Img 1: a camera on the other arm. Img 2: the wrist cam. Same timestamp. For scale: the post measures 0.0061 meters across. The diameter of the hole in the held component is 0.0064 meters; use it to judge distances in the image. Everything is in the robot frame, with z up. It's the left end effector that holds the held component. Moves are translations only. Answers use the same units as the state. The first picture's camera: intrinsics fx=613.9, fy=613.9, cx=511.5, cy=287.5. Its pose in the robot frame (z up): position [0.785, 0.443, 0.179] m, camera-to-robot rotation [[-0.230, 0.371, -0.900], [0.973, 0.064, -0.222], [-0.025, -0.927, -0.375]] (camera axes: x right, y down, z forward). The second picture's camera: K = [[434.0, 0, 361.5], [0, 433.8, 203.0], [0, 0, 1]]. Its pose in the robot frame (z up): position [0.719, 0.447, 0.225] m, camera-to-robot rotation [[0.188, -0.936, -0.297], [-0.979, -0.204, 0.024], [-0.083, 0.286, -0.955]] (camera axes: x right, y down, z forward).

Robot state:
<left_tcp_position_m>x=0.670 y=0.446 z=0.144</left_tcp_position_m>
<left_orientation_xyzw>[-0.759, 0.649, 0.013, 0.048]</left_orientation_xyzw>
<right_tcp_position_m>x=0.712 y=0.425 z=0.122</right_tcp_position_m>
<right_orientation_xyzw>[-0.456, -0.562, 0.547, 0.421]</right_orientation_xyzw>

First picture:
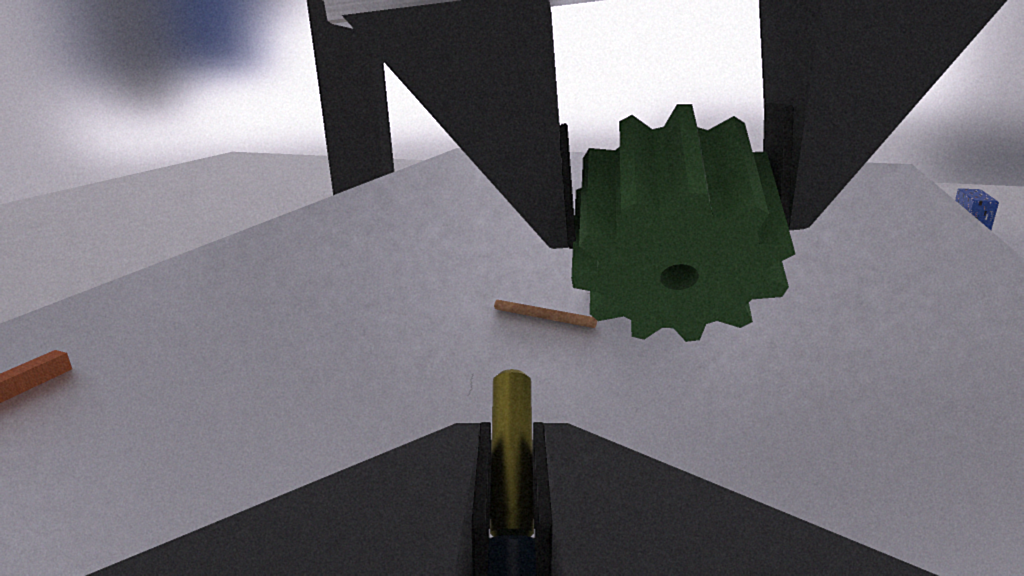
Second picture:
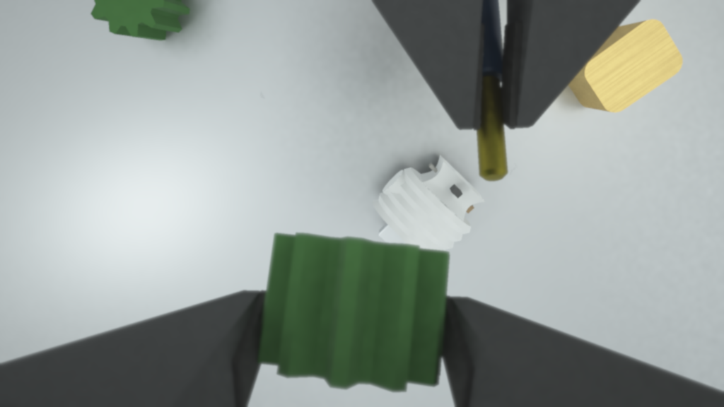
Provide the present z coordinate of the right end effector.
0.122 m
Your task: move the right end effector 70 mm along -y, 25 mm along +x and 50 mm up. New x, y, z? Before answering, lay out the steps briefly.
Now at x=0.712 y=0.425 z=0.122
Move by x=0.025 y=-0.070 z=0.050
x: 0.712 + 0.025 = 0.737
y: 0.425 - 0.070 = 0.355
z: 0.122 + 0.050 = 0.172
=> x=0.737 y=0.355 z=0.172
